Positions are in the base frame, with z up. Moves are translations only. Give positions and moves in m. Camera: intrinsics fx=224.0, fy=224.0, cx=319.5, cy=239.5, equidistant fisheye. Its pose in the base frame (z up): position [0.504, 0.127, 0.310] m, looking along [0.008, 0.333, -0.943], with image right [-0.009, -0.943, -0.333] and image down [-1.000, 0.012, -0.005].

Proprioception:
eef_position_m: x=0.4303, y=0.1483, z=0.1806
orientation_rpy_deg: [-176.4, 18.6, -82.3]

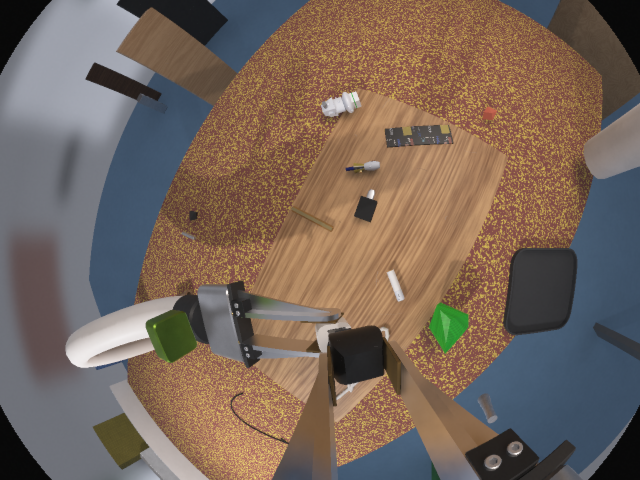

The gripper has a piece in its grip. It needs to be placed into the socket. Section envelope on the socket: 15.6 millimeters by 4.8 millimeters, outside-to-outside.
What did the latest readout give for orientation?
[-176.4, 18.6, -82.3]
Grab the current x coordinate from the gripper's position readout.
0.4303 m
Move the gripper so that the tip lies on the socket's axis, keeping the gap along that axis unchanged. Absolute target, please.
x=0.4298, y=0.1525, z=0.1827
